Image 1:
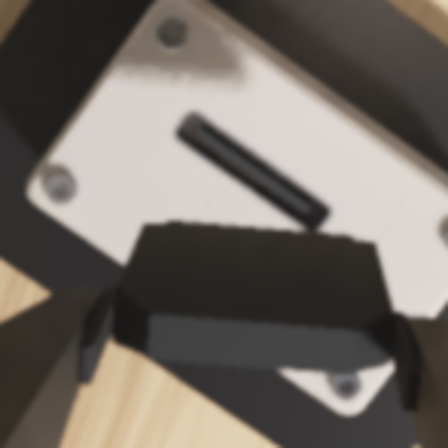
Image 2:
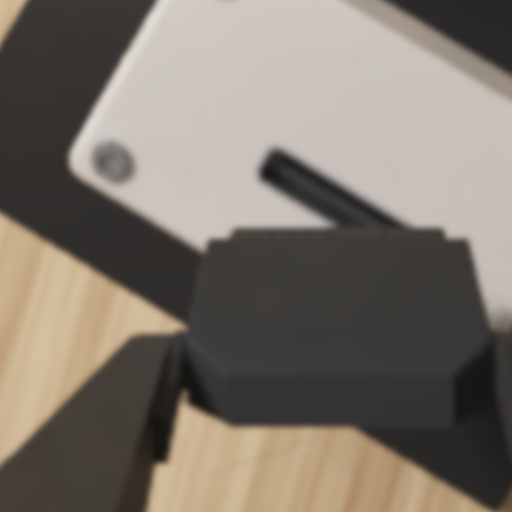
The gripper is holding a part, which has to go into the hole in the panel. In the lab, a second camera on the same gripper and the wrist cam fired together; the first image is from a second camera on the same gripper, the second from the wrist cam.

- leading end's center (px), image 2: (337, 244)
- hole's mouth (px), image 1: (253, 172)
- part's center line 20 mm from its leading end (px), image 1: (255, 287)
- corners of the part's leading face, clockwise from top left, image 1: (163, 218), (356, 234), (353, 265), (161, 249)
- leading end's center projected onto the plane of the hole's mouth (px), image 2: (336, 180)
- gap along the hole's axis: 23.2 mm
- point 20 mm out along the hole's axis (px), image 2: (350, 269)
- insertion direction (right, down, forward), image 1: [-0.01, -0.15, 0.99]
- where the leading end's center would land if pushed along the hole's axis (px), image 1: (261, 200)
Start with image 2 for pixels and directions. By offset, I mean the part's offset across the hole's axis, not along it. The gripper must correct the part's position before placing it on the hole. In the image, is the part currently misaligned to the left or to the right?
To the left
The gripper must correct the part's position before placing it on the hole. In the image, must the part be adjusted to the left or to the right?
To the right
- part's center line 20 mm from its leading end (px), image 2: (338, 313)
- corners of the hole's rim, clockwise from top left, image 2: (273, 145), (443, 247), (424, 278), (255, 176)
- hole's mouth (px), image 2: (349, 211)
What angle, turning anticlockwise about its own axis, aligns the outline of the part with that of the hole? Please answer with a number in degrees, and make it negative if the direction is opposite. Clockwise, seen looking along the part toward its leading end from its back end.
-31
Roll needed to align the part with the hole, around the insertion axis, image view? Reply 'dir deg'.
cw 31
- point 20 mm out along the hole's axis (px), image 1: (250, 204)
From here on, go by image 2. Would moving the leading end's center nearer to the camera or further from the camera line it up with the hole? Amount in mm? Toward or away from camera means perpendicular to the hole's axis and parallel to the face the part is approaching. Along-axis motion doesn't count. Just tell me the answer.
further, 4.8 mm
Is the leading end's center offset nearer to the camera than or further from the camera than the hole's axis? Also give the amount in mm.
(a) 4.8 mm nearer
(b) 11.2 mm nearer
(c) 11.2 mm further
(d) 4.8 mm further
a
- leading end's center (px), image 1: (258, 241)
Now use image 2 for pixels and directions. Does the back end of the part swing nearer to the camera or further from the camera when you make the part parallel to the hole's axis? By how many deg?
0°
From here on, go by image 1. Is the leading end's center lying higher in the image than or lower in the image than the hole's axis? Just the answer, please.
lower
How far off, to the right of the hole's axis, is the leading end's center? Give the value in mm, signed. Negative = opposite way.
1.3
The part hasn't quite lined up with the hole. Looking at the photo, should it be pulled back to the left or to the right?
It should be pulled back to the left.
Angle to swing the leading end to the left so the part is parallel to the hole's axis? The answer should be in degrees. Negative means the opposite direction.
0
